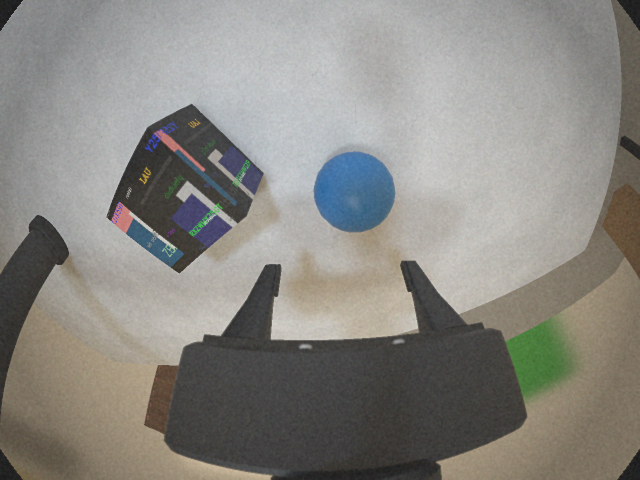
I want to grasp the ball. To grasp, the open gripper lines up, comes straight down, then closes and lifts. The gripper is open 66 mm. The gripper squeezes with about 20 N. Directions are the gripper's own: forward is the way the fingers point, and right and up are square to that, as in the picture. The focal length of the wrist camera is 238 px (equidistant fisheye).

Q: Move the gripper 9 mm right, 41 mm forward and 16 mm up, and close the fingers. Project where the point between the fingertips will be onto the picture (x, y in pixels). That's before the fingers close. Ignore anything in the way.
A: (352, 197)

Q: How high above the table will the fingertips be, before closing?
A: 26 mm

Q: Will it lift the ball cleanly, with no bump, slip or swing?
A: Yes.

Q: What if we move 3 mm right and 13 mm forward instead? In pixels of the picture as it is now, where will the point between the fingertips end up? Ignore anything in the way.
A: (345, 248)

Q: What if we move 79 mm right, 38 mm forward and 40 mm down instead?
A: (430, 258)

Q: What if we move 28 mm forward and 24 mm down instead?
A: (337, 256)
